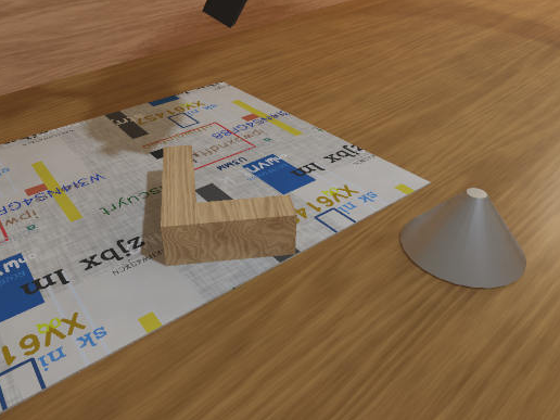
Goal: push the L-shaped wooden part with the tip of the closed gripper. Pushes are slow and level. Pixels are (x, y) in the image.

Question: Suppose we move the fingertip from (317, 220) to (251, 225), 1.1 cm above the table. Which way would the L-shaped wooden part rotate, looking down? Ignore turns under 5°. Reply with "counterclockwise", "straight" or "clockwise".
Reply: clockwise
